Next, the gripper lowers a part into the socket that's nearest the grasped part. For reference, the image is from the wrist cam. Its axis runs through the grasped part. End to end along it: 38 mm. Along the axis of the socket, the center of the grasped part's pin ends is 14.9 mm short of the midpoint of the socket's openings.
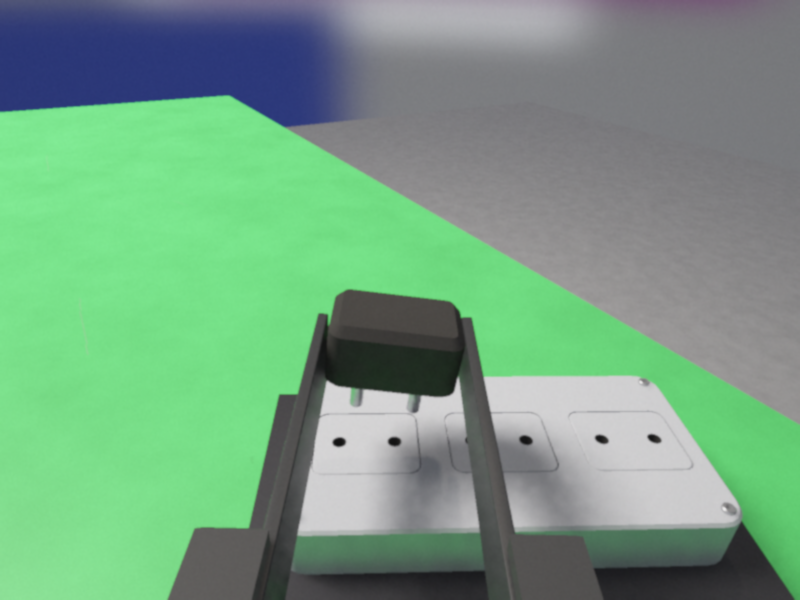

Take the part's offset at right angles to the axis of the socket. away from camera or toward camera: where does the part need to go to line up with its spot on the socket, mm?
toward camera, 1.0 mm

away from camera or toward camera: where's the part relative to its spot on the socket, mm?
away from camera, 1.0 mm

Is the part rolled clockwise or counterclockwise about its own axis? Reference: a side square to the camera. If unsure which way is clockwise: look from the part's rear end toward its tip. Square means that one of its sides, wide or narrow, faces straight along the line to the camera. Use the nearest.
Counterclockwise

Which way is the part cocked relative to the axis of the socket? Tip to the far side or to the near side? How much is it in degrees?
0°

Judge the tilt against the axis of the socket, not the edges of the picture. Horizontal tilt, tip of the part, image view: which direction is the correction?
Right

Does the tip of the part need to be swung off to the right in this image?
Yes.

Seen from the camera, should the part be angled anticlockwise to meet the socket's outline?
Yes
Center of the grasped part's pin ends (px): (384, 407)
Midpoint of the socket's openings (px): (366, 441)
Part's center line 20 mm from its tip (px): (391, 359)
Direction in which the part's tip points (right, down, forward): [-0.13, 0.85, 0.51]
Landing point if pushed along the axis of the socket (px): (383, 439)
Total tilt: 6°
